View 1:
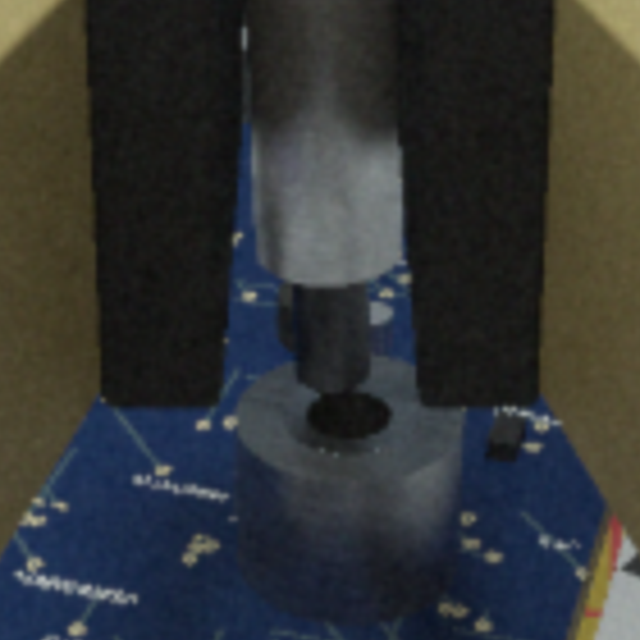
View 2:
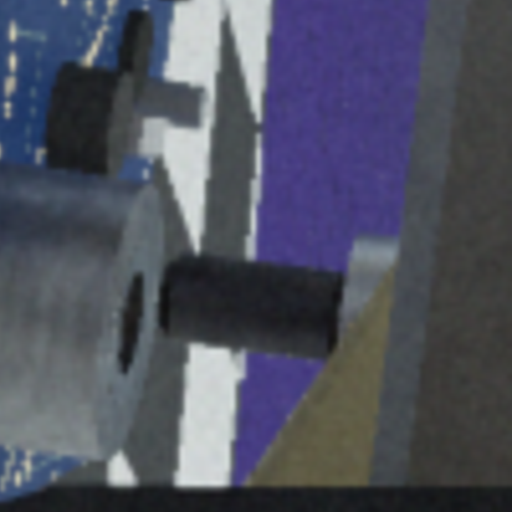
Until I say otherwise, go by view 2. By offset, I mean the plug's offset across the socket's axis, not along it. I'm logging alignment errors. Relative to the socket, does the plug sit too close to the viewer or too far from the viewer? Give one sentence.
It sits too far from the viewer.
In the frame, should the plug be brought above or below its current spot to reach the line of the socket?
Below
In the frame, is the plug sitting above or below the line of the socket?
Above
